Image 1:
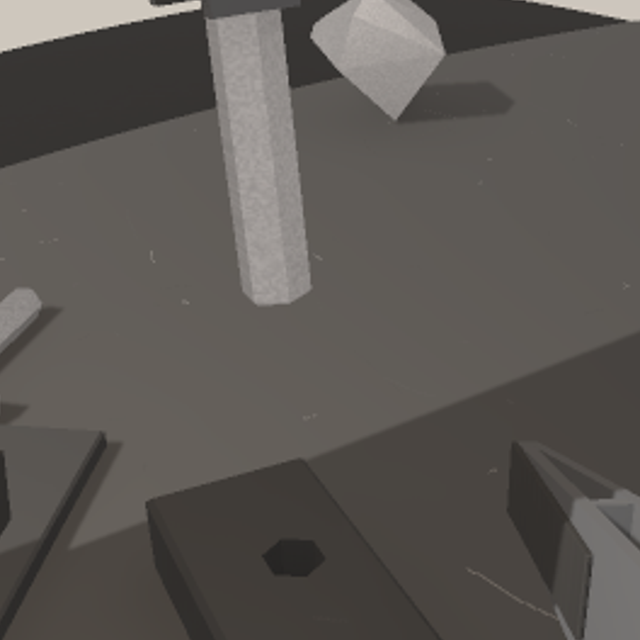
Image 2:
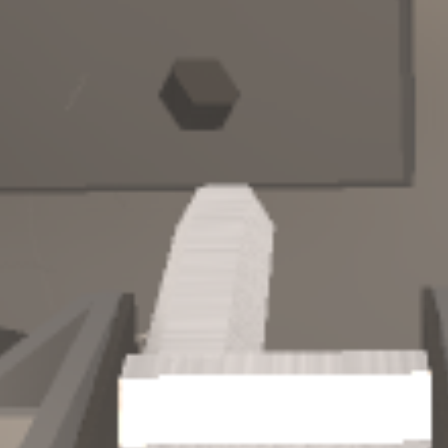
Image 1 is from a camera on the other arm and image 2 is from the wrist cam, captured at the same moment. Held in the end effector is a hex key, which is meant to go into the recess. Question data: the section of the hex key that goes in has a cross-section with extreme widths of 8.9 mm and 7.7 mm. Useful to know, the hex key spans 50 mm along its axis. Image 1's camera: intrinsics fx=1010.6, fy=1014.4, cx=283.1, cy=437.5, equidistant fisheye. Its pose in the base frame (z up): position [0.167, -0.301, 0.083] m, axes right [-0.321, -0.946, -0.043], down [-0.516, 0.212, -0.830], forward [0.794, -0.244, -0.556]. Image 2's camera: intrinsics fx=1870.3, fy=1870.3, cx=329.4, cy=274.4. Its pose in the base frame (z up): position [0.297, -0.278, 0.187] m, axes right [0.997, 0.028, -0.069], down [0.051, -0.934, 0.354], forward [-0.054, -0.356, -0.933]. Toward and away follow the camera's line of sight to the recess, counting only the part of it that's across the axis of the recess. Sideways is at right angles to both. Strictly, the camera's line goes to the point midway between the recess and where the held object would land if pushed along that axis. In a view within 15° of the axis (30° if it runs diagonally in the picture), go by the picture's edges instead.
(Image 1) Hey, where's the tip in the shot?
(277, 294)
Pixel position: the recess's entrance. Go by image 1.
(293, 557)
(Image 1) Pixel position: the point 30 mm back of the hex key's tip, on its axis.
(248, 61)
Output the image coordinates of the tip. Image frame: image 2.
(225, 225)
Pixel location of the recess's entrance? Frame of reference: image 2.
(199, 94)
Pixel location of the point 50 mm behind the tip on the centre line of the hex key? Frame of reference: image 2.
(187, 442)
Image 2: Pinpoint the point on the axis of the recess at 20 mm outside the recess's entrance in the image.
(172, 147)
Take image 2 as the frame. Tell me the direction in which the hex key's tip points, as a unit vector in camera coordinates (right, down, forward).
[0.00, -0.31, 0.95]
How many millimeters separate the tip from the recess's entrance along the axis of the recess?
37 mm
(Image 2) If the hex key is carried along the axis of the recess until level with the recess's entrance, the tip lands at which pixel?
(266, 113)
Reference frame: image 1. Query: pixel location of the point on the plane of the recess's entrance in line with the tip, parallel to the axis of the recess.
(288, 523)
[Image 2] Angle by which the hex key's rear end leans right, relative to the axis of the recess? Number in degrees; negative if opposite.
+3
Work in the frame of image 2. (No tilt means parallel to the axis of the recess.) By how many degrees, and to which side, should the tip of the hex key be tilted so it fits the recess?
3° to the right
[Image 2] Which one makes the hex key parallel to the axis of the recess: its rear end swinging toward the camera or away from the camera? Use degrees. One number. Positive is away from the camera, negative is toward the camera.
+4
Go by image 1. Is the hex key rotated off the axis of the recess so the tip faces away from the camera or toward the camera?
Toward
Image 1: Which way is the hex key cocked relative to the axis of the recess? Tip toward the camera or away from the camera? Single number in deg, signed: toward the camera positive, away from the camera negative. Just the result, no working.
+3
